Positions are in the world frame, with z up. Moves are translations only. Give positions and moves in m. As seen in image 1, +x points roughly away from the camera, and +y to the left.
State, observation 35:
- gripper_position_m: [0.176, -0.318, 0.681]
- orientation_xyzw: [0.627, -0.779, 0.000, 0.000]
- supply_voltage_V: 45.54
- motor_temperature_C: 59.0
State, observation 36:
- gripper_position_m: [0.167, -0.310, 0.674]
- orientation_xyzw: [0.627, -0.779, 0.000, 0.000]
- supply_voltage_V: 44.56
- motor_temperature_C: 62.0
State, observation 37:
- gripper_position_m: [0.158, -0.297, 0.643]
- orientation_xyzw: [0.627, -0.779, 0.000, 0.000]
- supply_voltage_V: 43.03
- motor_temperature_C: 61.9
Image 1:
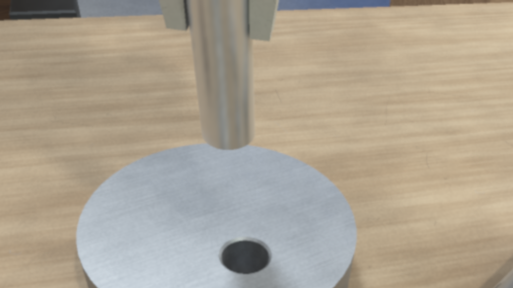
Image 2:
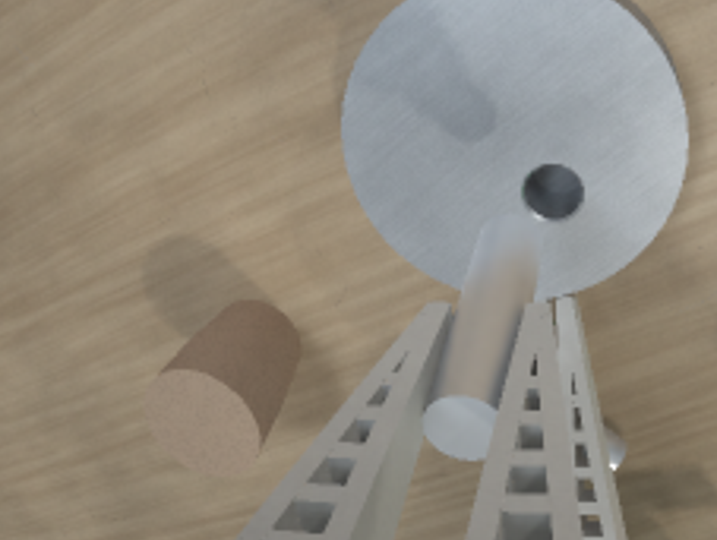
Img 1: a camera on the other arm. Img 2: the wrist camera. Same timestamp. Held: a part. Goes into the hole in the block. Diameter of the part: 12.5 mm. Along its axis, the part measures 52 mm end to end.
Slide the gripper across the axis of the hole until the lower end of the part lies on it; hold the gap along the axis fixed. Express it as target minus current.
[-0.005, -0.004, 0.000]
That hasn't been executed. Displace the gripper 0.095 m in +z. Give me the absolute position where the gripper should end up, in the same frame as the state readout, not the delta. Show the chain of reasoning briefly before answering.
Now at [0.158, -0.297, 0.643]
Move by [0.000, 0.000, 0.095]
x: 0.158 + 0.000 = 0.158
y: -0.297 + 0.000 = -0.297
z: 0.643 + 0.095 = 0.738
Answer: [0.158, -0.297, 0.738]
